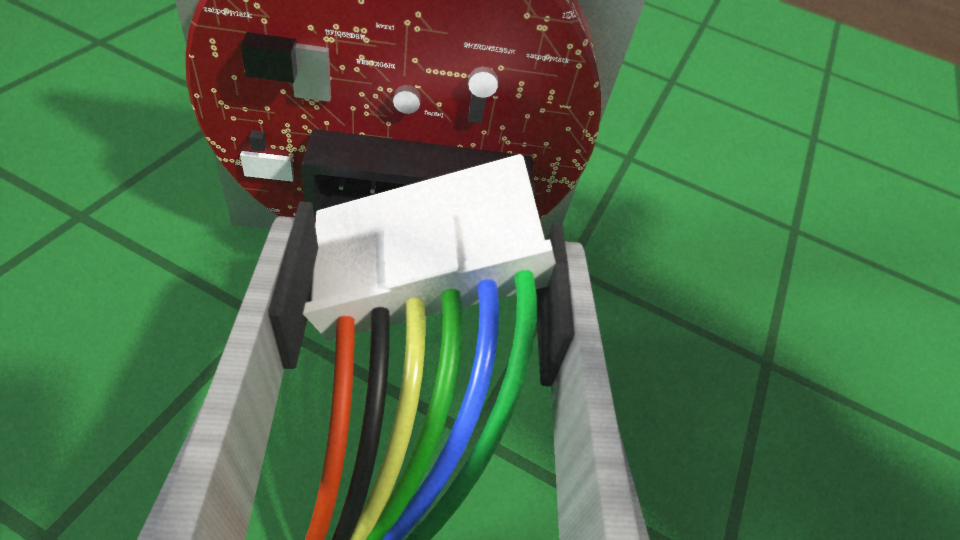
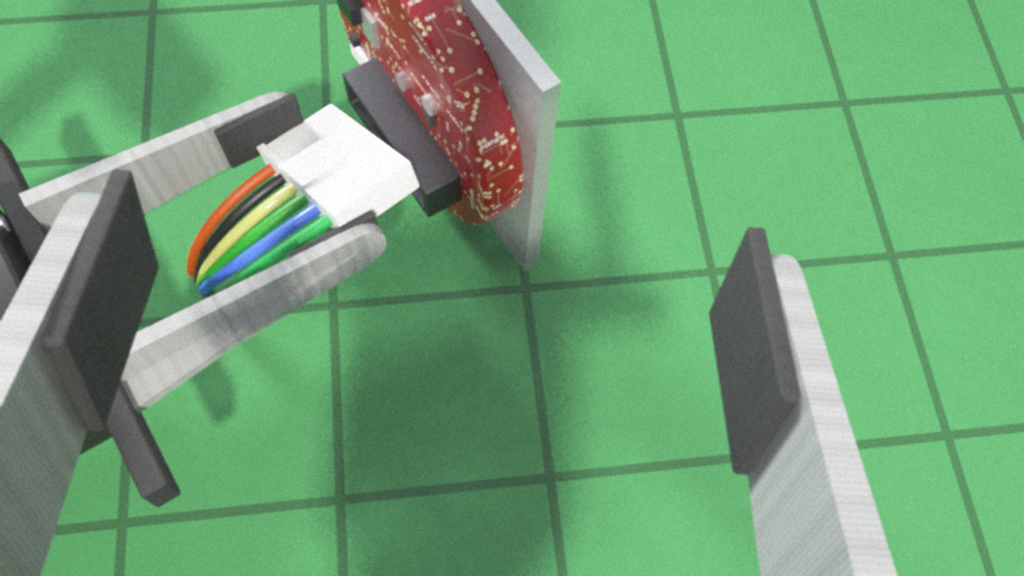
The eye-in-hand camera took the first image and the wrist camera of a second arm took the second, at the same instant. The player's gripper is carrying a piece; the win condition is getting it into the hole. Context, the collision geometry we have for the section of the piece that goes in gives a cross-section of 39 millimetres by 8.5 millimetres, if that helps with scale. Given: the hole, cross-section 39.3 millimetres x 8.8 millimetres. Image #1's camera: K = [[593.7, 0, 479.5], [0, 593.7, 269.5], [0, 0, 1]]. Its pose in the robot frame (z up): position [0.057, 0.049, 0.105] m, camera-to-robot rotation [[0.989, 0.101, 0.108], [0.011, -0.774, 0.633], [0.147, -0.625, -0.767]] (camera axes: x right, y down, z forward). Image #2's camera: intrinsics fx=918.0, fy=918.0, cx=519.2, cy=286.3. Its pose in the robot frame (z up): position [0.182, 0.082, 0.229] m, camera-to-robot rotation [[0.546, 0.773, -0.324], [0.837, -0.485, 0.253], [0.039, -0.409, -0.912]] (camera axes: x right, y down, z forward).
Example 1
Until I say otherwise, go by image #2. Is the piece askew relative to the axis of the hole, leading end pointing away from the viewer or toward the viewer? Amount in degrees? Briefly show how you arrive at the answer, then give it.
If it were straight, the piece would be seen about 79° from end-on
It's seen about 75° from end-on
Its rear end leans 79 - 75 = 4° toward the viewer, so its leading end points away from the viewer
So: away, 4 degrees
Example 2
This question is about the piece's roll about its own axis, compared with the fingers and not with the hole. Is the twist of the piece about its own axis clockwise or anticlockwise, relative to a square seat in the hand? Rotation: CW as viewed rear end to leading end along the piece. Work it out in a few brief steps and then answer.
Across its leading end, its midline runs from (368, 130) to (379, 156)
Square in the fingers, that would run from (371, 133) to (375, 152)
So it's rolled about 21° anticlockwise
So: anticlockwise
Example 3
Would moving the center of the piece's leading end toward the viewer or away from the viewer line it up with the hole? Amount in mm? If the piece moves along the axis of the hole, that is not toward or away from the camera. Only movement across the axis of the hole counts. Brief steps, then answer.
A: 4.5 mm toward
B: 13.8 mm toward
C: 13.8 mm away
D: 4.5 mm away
Image #2: leading end at (373, 143), hole at (385, 145)
Image #1: leading end at (423, 197), hole at (418, 202)
Let g be the gap along the axis, d the offset away from image #2's camera, and s the offset downward in image #2
s ≈ -1.7 mm
In image #2 it looks 2.3 mm out along the axis: 0.98 g + 0.2 d = 2.3
In image #1 it looks 0.9 mm across the axis (right is positive): -0.52 d + 0.86 s = 0.9
Solving: g = 3.3 mm, d = -4.5 mm
So: D
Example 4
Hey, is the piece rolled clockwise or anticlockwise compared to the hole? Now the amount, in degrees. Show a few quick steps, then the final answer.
Across its leading end, its midline runs from (368, 130) to (379, 156)
Matched to the hole, that would run from (372, 134) to (375, 152)
So it's rolled about 23° anticlockwise
So: anticlockwise, 23 degrees
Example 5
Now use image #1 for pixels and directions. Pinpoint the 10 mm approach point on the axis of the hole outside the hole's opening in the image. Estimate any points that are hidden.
(414, 241)
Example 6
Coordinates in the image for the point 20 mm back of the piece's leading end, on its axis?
(431, 283)
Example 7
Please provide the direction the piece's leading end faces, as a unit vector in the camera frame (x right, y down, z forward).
[-0.12, -0.78, 0.62]
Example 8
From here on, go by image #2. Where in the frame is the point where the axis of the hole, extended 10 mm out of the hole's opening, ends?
(351, 162)
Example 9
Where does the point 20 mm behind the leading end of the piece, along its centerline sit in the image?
(309, 186)
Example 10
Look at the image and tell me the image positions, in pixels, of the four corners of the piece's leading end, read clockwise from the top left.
(330, 102), (410, 161), (420, 187), (341, 127)
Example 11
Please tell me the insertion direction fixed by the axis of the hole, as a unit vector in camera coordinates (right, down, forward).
[0.84, -0.49, 0.25]
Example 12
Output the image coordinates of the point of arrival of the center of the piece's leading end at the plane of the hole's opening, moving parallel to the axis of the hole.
(385, 137)
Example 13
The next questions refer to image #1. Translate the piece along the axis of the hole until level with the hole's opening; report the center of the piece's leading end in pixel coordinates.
(425, 185)
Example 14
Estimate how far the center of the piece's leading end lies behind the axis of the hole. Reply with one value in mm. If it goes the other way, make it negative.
-4.7
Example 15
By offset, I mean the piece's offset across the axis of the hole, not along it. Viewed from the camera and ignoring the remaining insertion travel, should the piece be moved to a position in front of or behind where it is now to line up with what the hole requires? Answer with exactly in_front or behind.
behind
